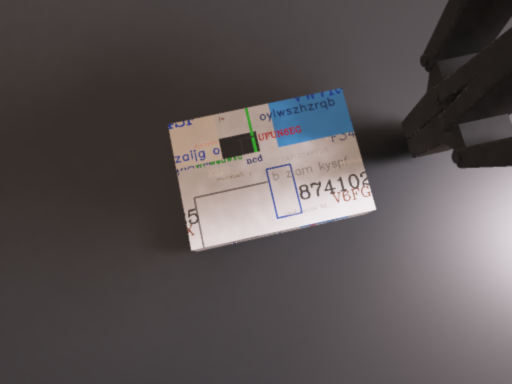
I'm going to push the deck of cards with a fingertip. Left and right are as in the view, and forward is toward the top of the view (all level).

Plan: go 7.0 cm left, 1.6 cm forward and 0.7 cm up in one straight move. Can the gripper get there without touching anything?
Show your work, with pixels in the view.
Path of the gripper's tip: (425, 136) to (283, 99)
Height above the table: 1.0 cm to 1.6 cm
After 3.0 cm, a finger hits the deck of cards at (355, 140).
Answer: No
